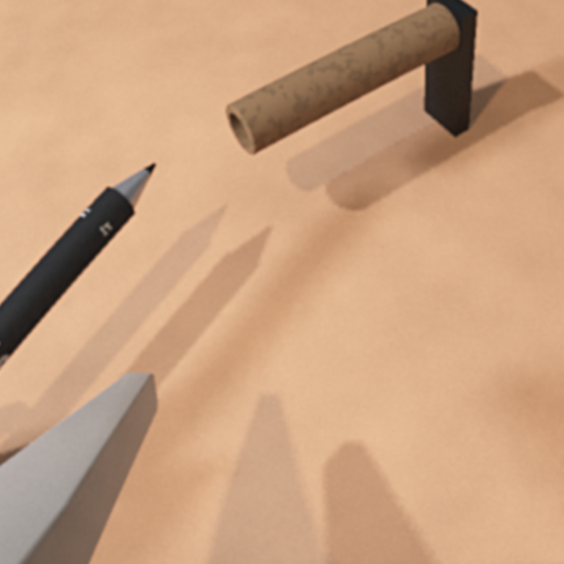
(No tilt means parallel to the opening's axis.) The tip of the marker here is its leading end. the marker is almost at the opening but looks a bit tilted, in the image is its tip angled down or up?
its tip is angled up.
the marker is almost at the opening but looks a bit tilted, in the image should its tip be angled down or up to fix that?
its tip should be angled down.
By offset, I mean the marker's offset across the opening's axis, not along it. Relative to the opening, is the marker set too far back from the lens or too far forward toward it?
Too far back from the lens, 3.2 mm.
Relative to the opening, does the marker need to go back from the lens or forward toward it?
Forward toward the lens, 3.2 mm.
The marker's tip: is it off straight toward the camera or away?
Away, by 14°.
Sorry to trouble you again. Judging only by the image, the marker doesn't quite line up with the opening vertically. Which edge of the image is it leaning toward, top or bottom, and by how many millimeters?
Top, 3.1 mm
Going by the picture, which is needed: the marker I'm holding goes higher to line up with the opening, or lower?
lower
